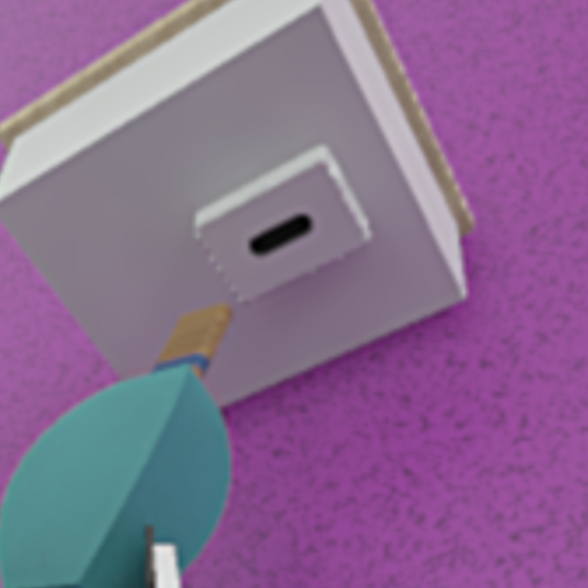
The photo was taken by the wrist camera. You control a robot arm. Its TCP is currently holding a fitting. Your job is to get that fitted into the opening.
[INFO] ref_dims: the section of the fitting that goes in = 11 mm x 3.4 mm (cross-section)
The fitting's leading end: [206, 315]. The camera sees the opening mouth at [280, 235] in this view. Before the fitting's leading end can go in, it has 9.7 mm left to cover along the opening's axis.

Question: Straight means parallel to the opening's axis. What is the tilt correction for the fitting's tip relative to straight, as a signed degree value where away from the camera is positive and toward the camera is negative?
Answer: +8°
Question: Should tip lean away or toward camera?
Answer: away
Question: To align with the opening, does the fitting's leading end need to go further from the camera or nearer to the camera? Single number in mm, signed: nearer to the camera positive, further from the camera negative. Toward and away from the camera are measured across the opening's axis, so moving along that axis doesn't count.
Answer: 10.5
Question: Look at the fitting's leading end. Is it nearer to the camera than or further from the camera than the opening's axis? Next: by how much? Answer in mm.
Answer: 10.5 mm further
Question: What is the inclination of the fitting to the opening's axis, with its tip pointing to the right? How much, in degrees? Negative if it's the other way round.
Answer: 14
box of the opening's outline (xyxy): [250, 214, 311, 255]
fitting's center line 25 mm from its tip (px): [155, 415]
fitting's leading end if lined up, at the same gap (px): [278, 266]
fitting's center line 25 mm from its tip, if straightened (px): [194, 405]
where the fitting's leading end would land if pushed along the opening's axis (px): [211, 284]
